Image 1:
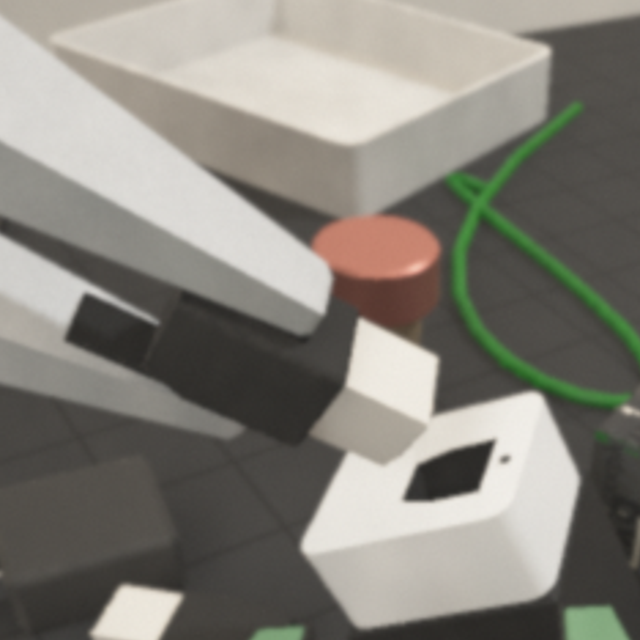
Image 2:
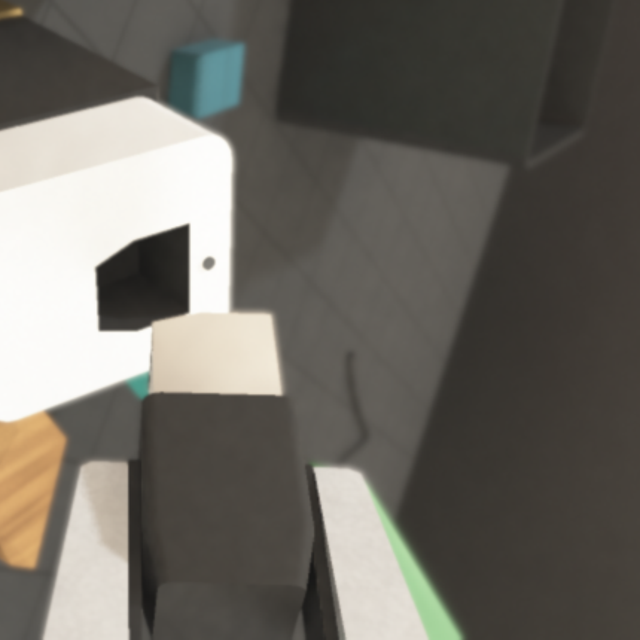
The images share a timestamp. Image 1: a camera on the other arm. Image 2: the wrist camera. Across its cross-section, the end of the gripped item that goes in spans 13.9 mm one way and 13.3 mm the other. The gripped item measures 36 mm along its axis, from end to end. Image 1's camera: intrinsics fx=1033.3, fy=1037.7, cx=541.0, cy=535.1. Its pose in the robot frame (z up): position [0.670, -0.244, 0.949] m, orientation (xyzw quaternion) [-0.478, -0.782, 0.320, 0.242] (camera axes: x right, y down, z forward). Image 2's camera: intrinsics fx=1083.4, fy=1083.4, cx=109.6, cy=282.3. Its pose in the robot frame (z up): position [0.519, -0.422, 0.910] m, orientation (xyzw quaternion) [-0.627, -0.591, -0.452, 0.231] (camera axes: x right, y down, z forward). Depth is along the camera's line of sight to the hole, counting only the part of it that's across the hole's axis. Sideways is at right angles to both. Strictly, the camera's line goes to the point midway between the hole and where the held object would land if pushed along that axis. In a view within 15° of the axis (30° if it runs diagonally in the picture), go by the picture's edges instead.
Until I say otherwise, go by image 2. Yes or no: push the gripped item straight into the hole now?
No. Tilt the gripped item's rear end 33 degrees up in the image and 11 degrees away from the camera, pivoting on its leading end. Move the gripped item 1.5 mm up in the image and 3.0 mm toward the camera. Then slide it straight in.
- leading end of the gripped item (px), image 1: (410, 418)
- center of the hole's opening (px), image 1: (448, 473)
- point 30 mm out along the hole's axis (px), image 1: (356, 308)
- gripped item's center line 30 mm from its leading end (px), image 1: (214, 325)
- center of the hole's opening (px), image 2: (144, 284)
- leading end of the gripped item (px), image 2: (207, 349)
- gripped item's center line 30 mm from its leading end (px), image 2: (222, 565)
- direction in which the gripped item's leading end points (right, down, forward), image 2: [0.01, -0.69, 0.72]
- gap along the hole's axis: 12.9 mm
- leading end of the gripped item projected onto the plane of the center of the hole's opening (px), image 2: (150, 303)
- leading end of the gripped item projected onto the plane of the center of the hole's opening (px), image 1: (447, 485)
